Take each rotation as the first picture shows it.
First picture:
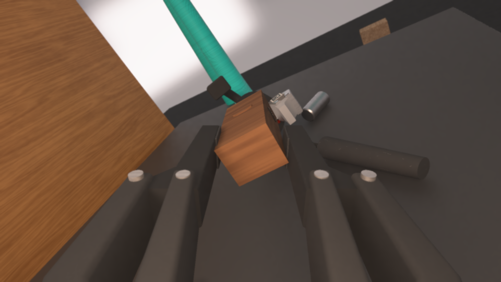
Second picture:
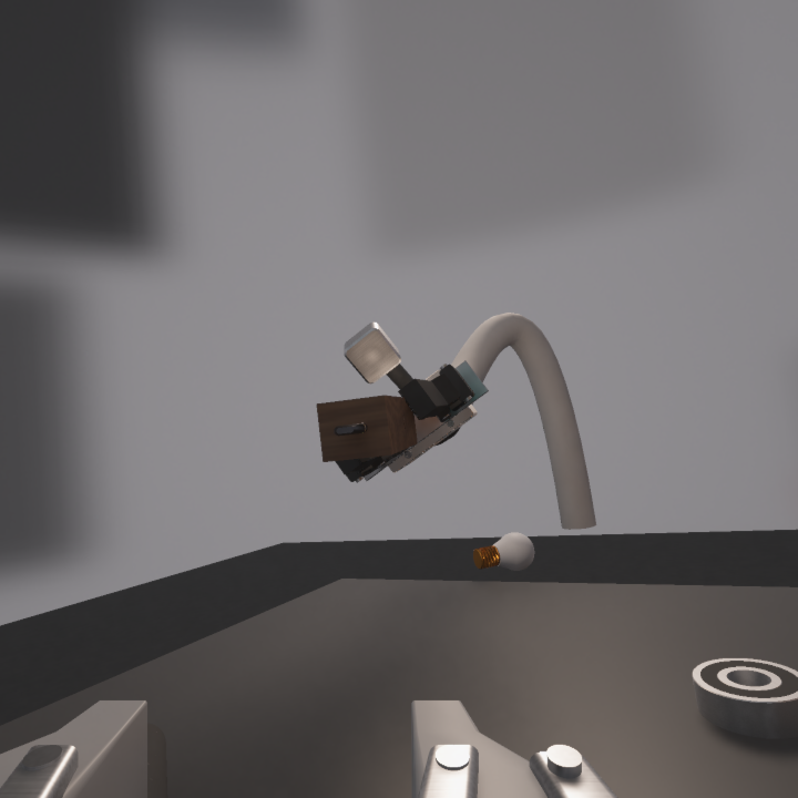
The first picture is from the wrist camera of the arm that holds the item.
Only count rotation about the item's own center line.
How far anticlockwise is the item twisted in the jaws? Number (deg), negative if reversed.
30
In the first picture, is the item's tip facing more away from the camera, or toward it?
Away
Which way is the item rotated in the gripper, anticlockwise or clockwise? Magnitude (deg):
Anticlockwise, 30 deg
